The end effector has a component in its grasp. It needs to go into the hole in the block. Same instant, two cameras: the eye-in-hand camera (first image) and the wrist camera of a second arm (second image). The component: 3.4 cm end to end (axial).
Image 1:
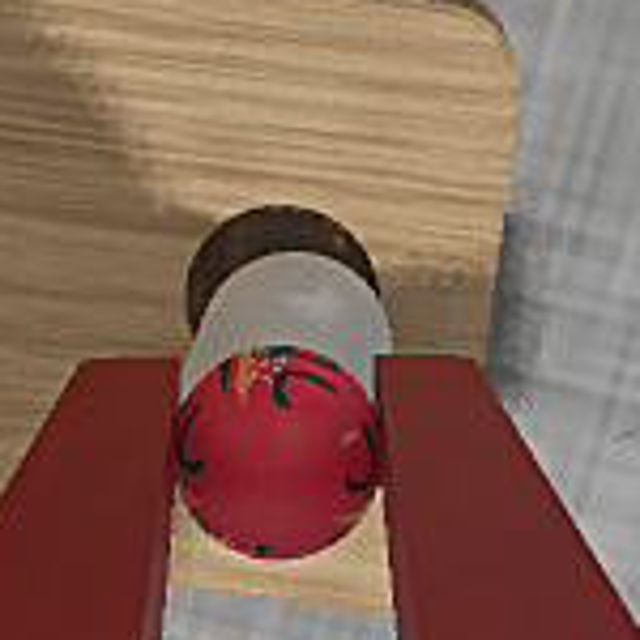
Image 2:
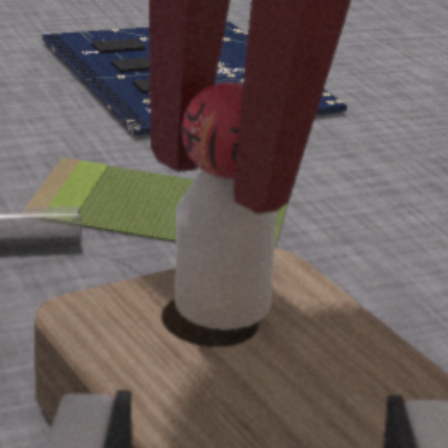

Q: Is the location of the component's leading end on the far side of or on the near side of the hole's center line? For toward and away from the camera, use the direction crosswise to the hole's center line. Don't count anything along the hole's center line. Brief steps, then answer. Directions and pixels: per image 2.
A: Image 2: leading end at [223, 304], hole at [210, 319]
Image 1: leading end at [295, 344], hole at [281, 299]
Let g be the gap along the axis, d the offset away from image 2's camera, and s the offset to the right in image 2
s ≈ 1.6 mm
In image 2 it looks 2.3 mm out along the axis: 0.84 g + 0.54 d = 2.3
In image 1 it looks 1.8 mm across the axis (right is positive): 0.88 d - 0.48 s = 1.8
Solving: g = 0.9 mm, d = 2.9 mm
So: Far side

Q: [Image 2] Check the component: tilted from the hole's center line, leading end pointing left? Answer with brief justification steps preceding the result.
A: Leading end at [223, 304]
30 mm back along its center line: [229, 116]
If it were straight, that would be at [244, 114]
The difference has a component of 13.8 px left
At about 7.53 px/mm, that's 13.8 / 7.53 = 1.8 mm
Its tail end leans asin(1.8 / 30) = 3° that way, so its leading end points right
So: No

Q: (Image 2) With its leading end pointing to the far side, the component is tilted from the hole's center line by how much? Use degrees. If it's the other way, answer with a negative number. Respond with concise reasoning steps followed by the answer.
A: If it were straight, the component would be seen about 58° from end-on
It's seen about 56° from end-on
Its tail end leans 58 - 56 = 2° to the near side, so its leading end points to the far side
So: +2
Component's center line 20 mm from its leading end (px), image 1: [283, 416]
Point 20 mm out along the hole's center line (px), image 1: [260, 383]
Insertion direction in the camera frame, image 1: [0.06, -0.20, 0.98]
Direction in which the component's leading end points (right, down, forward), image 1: [0.04, -0.14, 0.99]
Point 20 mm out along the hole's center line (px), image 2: [223, 196]
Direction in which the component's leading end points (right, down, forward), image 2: [-0.02, 0.82, 0.57]
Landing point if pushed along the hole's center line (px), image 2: [222, 309]
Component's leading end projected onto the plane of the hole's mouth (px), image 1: [296, 341]
